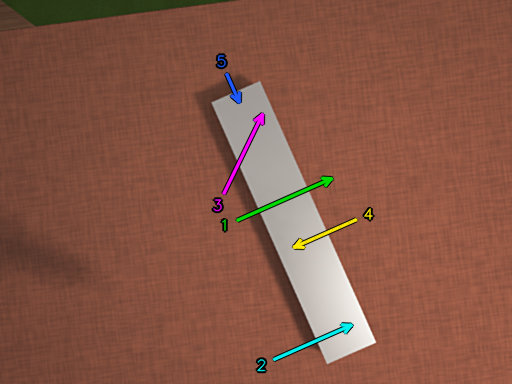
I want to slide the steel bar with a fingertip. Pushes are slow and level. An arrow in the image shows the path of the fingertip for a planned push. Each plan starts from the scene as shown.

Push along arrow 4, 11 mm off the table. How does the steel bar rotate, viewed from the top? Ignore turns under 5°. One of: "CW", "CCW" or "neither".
CW

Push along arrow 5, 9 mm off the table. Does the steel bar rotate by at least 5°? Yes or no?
No
